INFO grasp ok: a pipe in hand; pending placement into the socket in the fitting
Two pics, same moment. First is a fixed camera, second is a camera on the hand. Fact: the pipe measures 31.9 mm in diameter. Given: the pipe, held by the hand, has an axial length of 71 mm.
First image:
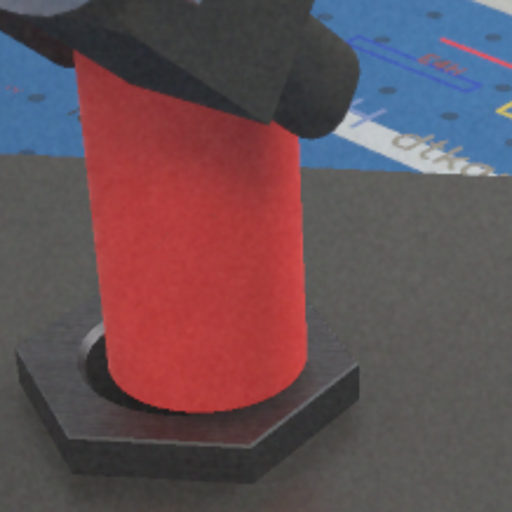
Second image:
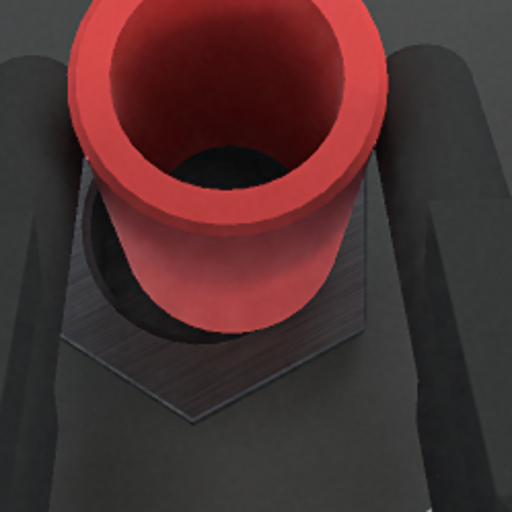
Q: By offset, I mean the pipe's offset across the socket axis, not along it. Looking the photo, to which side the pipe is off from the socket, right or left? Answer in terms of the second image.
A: Right
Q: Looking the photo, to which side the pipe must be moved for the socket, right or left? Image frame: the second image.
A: Left
